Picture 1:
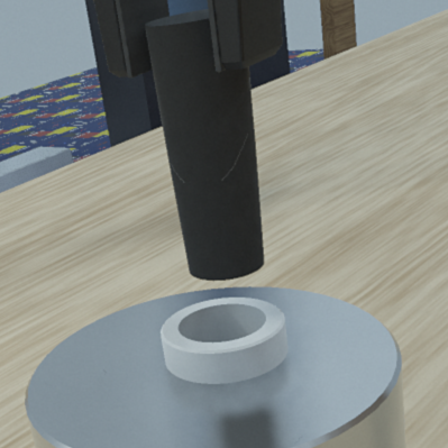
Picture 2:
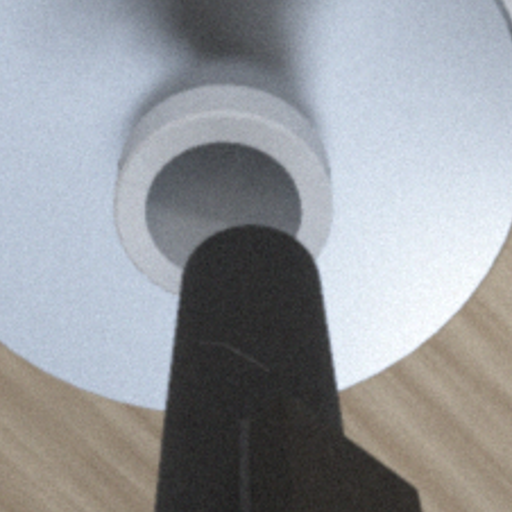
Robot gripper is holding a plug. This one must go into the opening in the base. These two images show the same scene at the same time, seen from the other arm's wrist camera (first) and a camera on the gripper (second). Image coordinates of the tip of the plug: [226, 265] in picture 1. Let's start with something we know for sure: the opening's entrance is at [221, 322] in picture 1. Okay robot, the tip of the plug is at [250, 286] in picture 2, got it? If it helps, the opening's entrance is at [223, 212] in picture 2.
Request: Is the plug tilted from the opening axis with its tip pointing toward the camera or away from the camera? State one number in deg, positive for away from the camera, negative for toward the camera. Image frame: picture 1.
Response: 0
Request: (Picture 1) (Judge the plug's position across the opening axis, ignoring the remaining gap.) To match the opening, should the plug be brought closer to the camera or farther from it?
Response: Closer
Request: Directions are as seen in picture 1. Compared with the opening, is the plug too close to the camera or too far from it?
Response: Too far
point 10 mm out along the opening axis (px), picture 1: [214, 270]
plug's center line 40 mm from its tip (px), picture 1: [195, 32]
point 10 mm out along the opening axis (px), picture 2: [222, 266]
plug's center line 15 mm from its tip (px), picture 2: [252, 382]
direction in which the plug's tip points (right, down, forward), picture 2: [0.00, -0.34, 0.94]
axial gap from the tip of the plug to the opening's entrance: 9.4 mm
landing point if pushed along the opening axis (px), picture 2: [250, 234]
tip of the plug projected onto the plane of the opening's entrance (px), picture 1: [232, 313]
